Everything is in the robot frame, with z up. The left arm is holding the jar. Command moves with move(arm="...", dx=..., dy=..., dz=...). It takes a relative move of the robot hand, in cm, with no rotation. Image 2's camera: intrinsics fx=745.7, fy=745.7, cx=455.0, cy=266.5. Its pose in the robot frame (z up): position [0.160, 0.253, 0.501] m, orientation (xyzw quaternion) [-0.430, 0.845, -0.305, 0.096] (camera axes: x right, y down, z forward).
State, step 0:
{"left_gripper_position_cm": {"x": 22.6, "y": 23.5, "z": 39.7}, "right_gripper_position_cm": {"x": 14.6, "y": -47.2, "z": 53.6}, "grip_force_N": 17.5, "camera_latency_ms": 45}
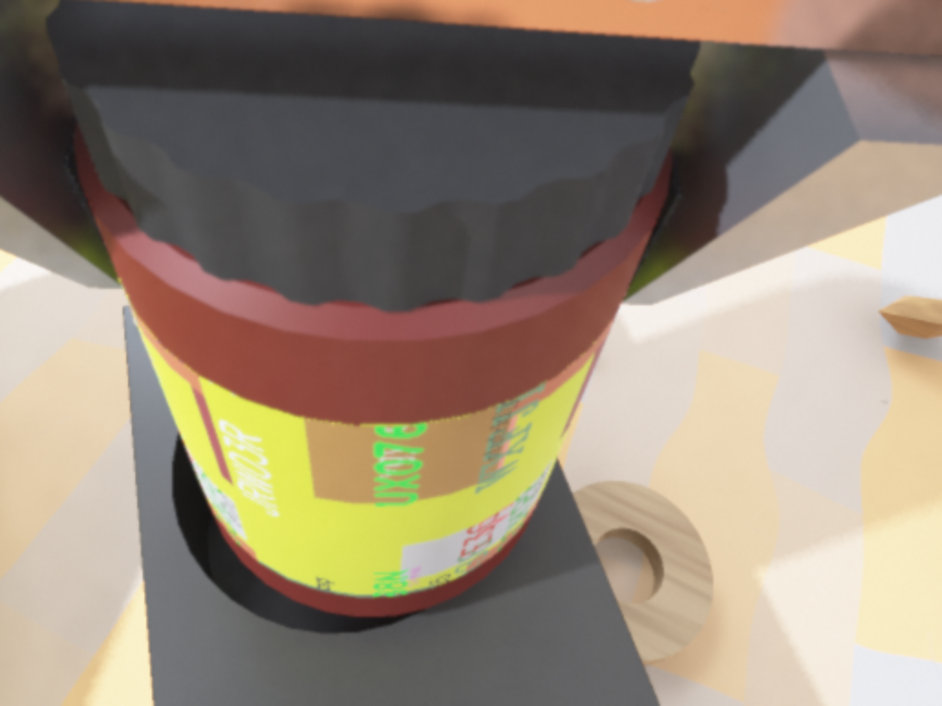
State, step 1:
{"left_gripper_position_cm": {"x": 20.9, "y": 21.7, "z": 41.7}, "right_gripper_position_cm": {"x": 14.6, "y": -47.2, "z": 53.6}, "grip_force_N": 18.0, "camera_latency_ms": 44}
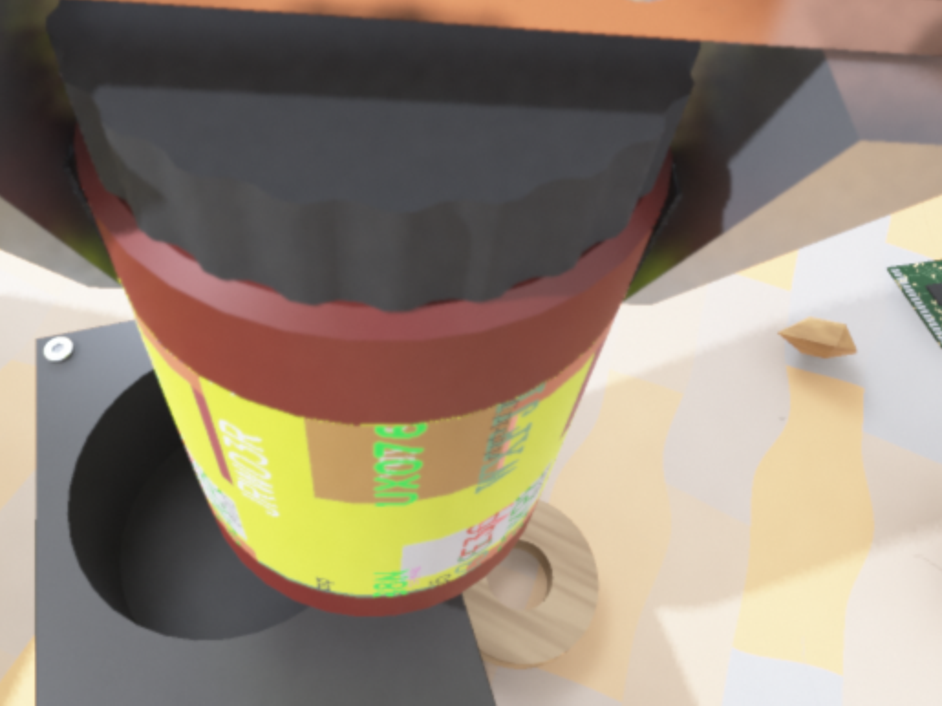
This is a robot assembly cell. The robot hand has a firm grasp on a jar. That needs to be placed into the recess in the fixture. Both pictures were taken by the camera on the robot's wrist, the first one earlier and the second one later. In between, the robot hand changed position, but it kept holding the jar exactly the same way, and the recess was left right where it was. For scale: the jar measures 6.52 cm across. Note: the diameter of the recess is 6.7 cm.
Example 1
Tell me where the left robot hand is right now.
{"x": 20.9, "y": 21.7, "z": 41.7}
